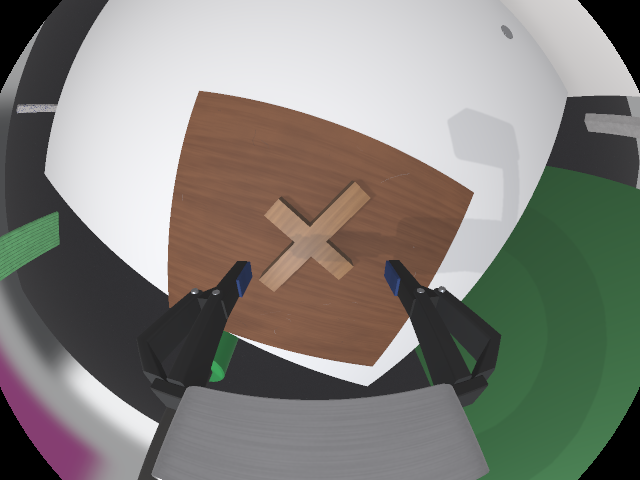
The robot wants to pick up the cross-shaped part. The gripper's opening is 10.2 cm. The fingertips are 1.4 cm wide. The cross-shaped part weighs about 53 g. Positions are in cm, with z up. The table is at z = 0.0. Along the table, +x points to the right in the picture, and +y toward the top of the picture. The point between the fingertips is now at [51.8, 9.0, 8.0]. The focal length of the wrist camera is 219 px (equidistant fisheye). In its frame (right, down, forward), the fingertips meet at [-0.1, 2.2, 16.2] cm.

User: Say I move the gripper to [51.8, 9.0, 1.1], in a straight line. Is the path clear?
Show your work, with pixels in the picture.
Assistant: Path of the gripper's tip: [318, 269] to [317, 238]
Height above the table: 8.0 cm to 1.1 cm
Nothing is in the way.
Answer: Yes.
